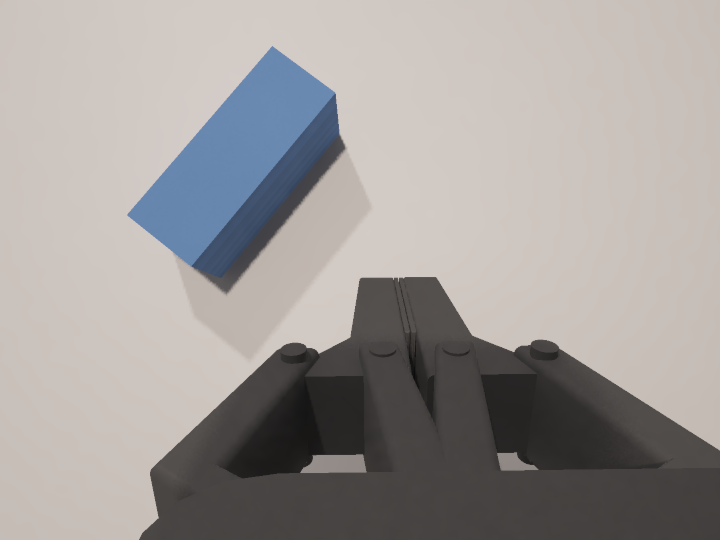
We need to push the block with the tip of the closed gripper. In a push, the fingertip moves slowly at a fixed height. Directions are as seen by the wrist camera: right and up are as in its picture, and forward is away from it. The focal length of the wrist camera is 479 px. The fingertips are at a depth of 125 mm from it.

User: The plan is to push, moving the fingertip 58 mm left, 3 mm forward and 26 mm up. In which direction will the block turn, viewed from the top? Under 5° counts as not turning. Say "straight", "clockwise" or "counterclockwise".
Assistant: clockwise

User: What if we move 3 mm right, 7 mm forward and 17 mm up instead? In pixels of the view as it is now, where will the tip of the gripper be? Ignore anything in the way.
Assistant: (405, 243)

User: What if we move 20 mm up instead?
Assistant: (397, 227)
